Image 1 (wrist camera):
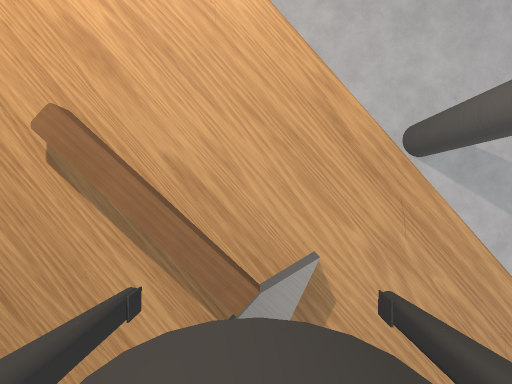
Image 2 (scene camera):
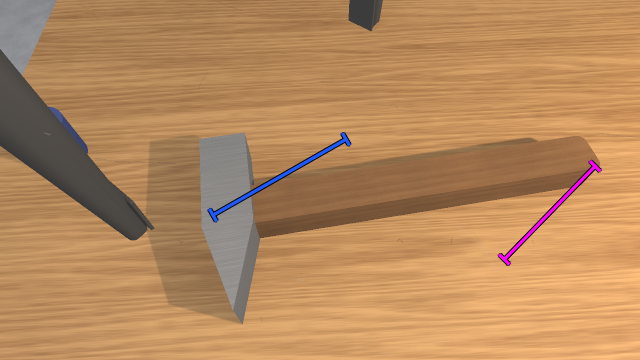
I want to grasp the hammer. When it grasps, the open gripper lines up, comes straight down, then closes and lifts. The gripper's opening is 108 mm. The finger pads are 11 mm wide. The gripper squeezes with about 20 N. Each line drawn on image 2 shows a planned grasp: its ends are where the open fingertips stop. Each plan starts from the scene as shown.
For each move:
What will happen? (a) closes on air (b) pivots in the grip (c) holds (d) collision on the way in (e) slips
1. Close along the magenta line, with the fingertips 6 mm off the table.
e
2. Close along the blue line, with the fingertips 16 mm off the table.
d
